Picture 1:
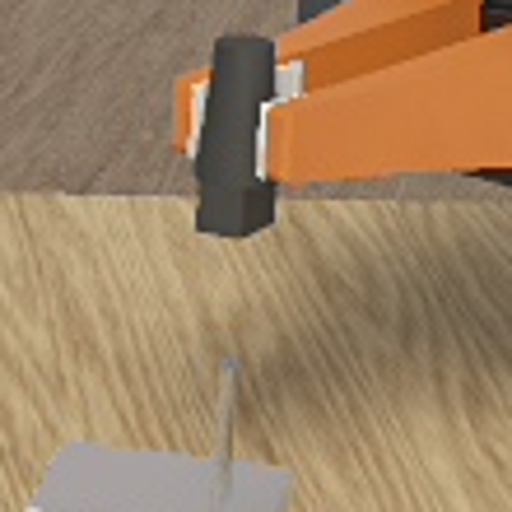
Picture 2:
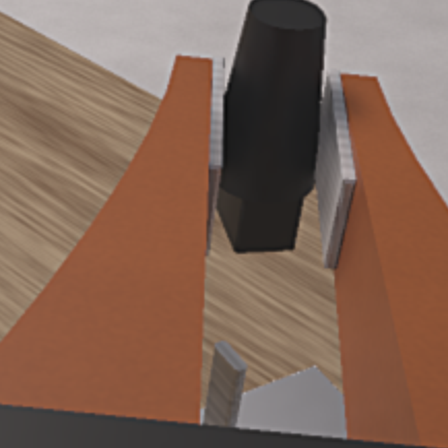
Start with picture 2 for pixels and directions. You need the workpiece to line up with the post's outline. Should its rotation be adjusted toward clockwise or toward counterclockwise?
It should be adjusted toward counterclockwise.

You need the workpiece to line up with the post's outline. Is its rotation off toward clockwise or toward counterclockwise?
It's off toward clockwise.

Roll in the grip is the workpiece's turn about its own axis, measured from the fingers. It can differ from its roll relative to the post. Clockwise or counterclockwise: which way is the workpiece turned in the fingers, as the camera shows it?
counterclockwise

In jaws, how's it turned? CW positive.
-14.9°

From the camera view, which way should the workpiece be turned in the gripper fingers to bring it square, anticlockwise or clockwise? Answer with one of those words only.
clockwise
